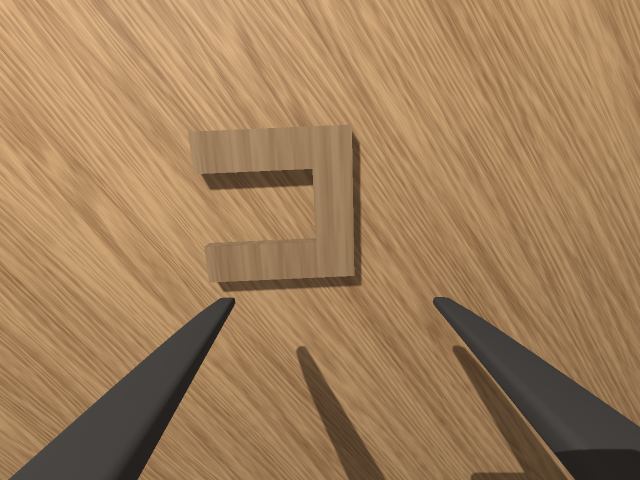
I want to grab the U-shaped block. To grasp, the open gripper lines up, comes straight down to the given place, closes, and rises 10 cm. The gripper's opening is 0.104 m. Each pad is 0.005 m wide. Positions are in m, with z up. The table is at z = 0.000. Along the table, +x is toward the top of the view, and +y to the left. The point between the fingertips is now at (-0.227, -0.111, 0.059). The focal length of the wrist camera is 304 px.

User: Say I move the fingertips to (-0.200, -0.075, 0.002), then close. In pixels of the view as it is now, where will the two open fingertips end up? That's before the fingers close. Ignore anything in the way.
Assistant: (200, 229) and (352, 229)

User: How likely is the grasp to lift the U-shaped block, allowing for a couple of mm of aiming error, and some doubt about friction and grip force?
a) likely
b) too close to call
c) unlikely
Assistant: b
